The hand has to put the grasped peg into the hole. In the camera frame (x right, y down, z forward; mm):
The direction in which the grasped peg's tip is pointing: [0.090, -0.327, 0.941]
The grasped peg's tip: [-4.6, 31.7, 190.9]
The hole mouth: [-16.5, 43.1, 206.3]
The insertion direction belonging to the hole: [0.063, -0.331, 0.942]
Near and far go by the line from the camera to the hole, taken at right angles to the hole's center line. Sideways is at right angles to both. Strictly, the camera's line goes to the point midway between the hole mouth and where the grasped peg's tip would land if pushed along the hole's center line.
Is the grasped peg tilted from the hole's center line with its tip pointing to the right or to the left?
right

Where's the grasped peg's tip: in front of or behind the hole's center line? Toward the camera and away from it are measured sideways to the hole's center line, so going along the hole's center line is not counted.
in front

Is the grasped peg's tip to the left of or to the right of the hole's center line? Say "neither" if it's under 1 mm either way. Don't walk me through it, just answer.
right
